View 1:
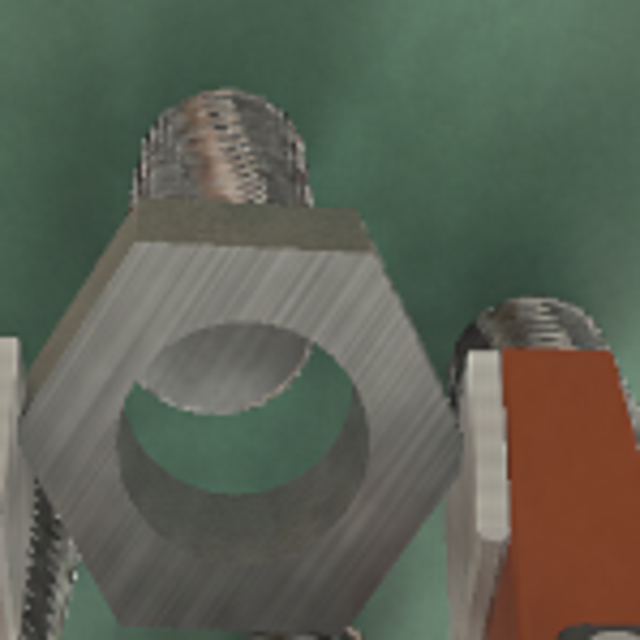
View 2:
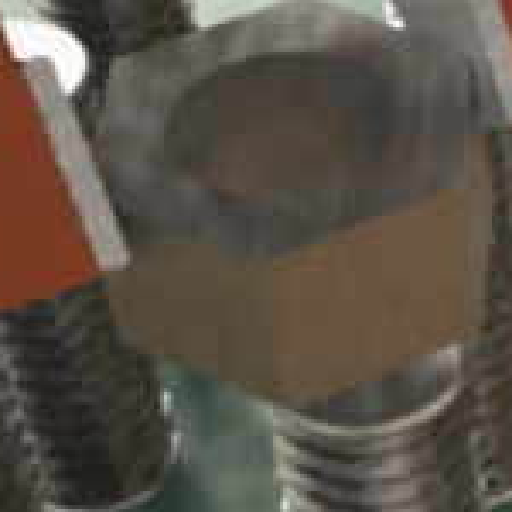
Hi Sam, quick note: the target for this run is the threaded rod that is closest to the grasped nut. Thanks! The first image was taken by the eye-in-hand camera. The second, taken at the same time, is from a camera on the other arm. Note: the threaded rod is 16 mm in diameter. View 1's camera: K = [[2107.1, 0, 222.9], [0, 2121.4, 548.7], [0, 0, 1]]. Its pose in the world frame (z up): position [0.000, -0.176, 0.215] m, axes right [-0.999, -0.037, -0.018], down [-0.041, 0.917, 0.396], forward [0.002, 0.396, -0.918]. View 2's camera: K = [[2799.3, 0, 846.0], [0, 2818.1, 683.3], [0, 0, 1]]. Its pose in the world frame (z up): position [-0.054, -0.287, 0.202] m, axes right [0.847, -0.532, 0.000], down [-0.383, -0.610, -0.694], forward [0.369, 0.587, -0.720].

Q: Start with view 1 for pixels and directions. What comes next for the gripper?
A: Tilt the grasped nut's tail end 2° left and 2° to the far side, pivoting on its leading end. Move the grasped nut 2 mm left and 3 mm to the near side. Then push it straight on.
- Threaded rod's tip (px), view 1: (213, 316)
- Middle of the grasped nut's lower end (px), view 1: (237, 384)
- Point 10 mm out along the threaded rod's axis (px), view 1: (210, 359)
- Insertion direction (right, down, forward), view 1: [0.02, -0.40, 0.92]
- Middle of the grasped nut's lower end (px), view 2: (312, 272)
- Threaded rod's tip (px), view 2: (364, 363)
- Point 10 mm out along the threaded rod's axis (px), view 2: (347, 254)
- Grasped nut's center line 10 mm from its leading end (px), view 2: (290, 163)
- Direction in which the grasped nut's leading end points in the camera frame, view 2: [0.01, 0.65, 0.76]
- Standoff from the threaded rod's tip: 8 mm
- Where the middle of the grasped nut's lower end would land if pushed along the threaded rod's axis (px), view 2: (325, 353)
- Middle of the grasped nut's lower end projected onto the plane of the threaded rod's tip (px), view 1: (238, 351)
